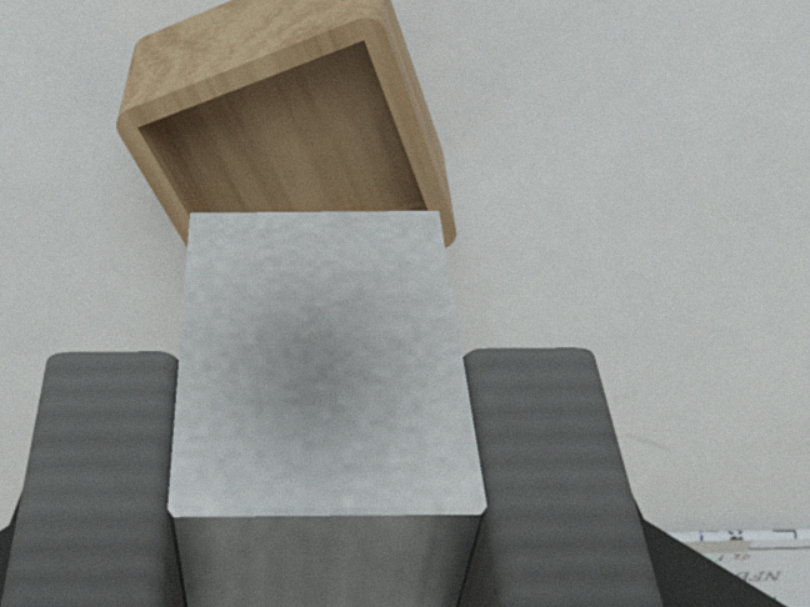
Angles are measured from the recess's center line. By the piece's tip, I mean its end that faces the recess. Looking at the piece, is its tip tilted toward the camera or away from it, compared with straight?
toward

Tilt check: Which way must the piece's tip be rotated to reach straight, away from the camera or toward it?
The tip must be rotated 4.1° away from the camera.

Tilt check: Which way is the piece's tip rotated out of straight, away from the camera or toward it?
The tip is rotated 4.1° toward the camera.

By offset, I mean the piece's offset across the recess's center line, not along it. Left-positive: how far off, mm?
-1.5 mm

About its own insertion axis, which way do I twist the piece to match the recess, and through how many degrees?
Counterclockwise, through 22.5 degrees.

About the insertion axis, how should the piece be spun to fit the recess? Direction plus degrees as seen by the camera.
CCW 22.5°

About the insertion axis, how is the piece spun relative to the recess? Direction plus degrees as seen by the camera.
CW 22.5°

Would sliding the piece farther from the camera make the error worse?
Yes
